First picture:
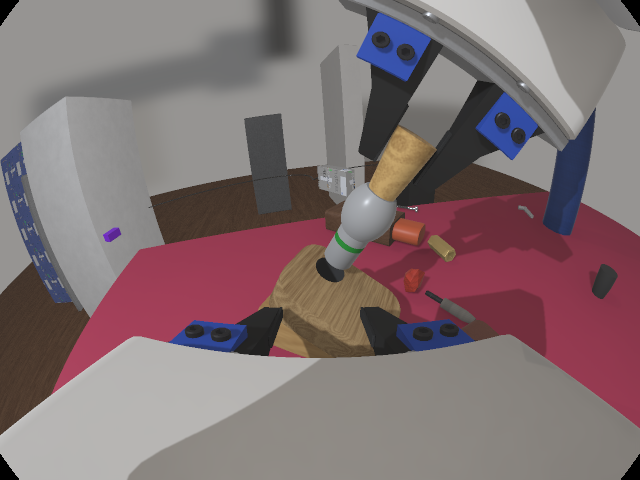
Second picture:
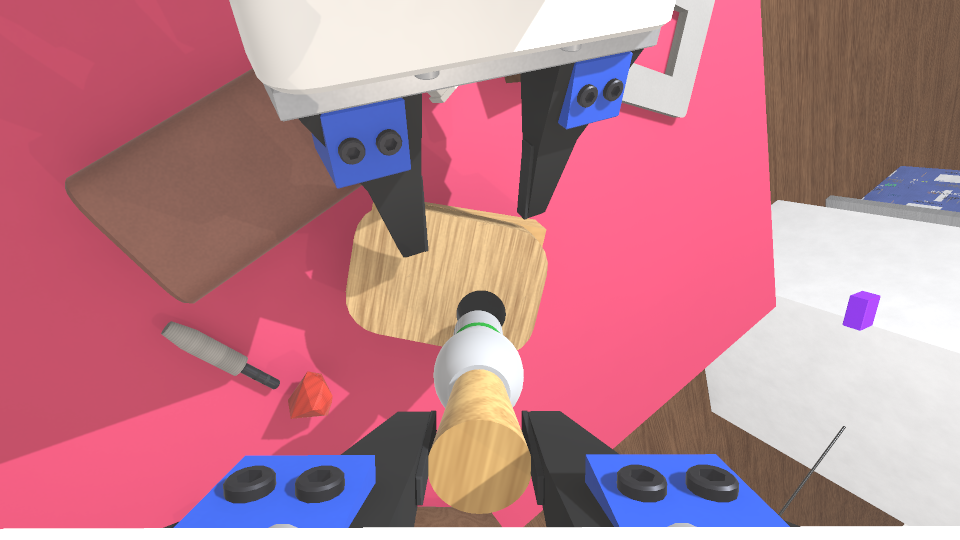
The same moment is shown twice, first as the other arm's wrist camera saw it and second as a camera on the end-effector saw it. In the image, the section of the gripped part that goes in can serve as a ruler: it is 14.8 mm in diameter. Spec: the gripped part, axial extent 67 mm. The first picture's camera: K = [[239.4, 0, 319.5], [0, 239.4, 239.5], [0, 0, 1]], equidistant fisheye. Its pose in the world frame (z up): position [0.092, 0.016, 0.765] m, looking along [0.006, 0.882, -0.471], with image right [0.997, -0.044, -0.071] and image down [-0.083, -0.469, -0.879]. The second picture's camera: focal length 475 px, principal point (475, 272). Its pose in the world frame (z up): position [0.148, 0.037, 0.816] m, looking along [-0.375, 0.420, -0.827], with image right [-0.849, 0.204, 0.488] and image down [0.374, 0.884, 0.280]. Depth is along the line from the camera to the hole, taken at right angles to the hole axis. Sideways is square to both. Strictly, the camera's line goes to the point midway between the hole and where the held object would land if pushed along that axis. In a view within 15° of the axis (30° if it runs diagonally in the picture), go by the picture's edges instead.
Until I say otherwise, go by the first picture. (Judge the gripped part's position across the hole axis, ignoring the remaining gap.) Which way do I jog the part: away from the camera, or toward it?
toward
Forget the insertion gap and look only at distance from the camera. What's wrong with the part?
Too far from the camera.
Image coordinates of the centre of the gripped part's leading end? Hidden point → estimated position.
(337, 258)
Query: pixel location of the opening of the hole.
(330, 269)
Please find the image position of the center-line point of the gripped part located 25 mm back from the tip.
(363, 220)
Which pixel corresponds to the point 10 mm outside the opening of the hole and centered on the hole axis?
(339, 256)
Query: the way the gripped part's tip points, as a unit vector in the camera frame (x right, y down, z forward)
[-0.39, 0.69, 0.60]
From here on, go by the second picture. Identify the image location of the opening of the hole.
(481, 314)
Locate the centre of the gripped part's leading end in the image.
(478, 333)
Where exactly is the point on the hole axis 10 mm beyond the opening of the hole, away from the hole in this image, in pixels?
(481, 324)
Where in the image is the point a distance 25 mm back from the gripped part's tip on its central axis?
(478, 366)
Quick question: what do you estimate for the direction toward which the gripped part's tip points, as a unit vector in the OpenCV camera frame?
[0.00, -0.21, 0.98]
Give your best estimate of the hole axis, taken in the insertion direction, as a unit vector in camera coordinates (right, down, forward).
[0.00, -0.21, 0.98]
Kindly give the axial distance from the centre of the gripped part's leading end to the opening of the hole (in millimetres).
4.5
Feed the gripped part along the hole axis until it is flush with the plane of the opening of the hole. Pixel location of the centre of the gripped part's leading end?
(478, 328)
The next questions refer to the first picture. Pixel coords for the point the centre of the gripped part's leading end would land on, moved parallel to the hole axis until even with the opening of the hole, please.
(333, 264)
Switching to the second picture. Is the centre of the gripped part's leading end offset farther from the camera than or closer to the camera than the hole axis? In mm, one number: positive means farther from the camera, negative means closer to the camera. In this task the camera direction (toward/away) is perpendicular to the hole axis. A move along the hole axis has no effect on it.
4.6
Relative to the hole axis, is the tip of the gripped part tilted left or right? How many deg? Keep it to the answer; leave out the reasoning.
0°
